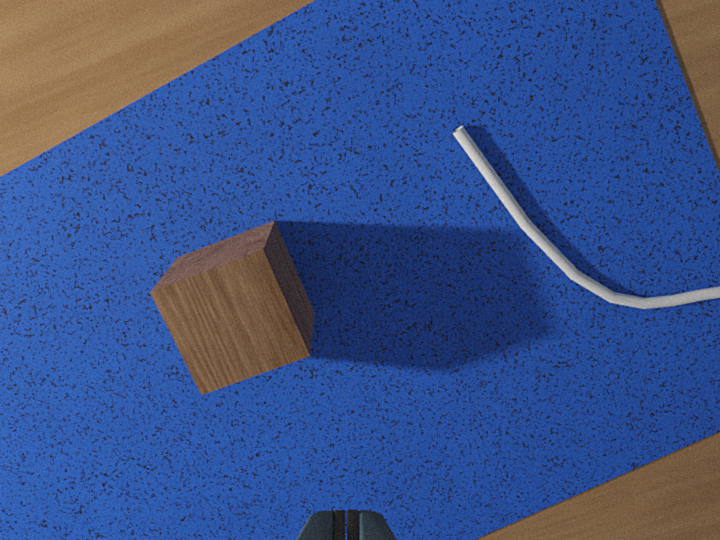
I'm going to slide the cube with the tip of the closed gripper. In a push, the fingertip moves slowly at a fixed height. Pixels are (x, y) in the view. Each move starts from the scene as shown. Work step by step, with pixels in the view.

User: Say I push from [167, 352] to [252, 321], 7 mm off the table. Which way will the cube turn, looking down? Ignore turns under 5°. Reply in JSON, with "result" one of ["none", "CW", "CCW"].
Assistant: Center of mass: [239, 303]
Looking along the push, its line passes 15 mm right of the center of mass.
Pushing on the right turns it counterclockwise.
Answer: {"result": "CCW"}

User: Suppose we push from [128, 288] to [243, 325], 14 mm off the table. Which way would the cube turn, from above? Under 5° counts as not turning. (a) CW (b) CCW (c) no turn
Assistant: Center of mass: [239, 303]
Looking along the push, its line passes 14 mm right of the center of mass.
Pushing on the right turns it counterclockwise.
Answer: b

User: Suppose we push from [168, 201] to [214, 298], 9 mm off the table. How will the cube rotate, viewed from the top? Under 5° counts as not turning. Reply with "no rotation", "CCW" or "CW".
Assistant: Center of mass: [239, 303]
Looking along the push, its line passes 14 mm right of the center of mass.
Pushing on the right turns it counterclockwise.
Answer: CCW

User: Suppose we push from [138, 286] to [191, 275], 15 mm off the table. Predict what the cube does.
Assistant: Center of mass: [239, 303]
Looking along the push, its line passes 14 mm left of the center of mass.
Pushing on the left turns it clockwise.
Answer: It slides, and turns clockwise by about 15° (seen from above).

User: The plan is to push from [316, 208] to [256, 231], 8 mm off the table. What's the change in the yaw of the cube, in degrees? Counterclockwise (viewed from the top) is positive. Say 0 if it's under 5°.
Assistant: Center of mass: [239, 303]
Looking along the push, its line passes 24 mm right of the center of mass.
Pushing on the right turns it counterclockwise.
Answer: 33

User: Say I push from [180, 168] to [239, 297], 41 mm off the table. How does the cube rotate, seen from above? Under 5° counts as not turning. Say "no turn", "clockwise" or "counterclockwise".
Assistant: Center of mass: [239, 303]
Looking along the push, its line passes 6 mm left of the center of mass.
Pushing on the left turns it clockwise.
Answer: clockwise
